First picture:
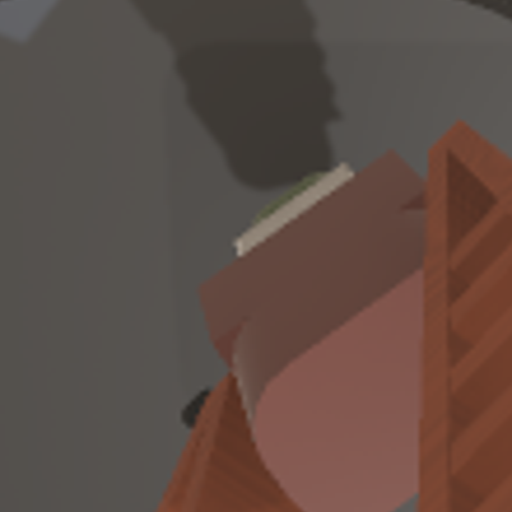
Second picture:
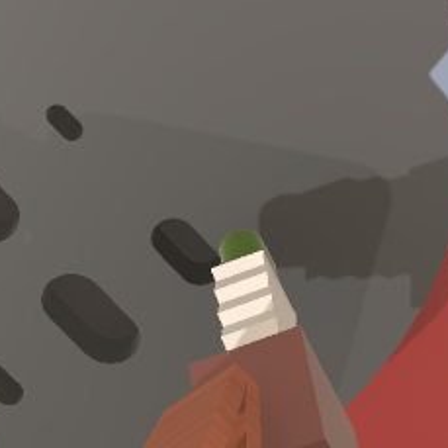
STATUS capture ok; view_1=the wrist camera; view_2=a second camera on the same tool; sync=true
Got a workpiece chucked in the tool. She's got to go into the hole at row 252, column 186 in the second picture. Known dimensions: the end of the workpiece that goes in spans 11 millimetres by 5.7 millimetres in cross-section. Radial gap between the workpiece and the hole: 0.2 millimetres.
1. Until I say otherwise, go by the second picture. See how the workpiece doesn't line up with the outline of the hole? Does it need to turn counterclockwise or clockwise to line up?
counterclockwise
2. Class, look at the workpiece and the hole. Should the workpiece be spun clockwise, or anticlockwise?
anticlockwise
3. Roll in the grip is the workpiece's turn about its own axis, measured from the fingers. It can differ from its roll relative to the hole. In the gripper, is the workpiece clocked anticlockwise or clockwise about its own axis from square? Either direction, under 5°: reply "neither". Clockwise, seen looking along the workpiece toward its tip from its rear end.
Clockwise
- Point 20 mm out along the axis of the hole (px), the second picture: [175, 344]
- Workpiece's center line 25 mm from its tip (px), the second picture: [278, 419]
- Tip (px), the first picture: [299, 212]
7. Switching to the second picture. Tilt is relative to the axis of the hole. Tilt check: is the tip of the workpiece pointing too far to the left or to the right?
left
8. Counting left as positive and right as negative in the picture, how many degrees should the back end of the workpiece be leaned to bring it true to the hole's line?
10°
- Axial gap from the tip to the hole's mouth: 4.1 mm
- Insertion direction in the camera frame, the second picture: [0.00, -0.34, 0.94]
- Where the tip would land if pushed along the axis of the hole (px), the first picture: [302, 195]
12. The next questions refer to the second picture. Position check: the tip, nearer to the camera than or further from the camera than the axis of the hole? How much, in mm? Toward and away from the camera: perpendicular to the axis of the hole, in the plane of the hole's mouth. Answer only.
Nearer, 2.6 mm
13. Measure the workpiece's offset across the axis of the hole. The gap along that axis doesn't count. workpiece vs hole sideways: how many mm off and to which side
8.1 mm, right
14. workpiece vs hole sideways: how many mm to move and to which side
8.1 mm, left
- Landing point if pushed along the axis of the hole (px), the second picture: [248, 239]
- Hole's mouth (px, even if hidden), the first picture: [336, 259]
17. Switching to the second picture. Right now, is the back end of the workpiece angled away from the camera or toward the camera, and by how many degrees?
Away from the camera, 14 degrees
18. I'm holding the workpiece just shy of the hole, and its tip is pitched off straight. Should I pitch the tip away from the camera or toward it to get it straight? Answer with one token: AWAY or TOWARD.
AWAY
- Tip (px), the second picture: [247, 256]
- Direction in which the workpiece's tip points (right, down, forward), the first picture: [-0.20, -0.11, 0.97]
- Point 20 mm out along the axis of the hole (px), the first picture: [329, 361]
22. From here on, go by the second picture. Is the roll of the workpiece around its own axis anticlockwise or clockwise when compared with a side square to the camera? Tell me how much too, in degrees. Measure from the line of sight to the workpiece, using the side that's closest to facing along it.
Anticlockwise, 12°
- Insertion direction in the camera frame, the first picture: [0.01, -0.32, 0.95]
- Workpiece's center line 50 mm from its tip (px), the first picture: [403, 391]
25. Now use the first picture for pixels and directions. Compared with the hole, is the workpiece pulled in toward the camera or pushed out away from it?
Pulled in
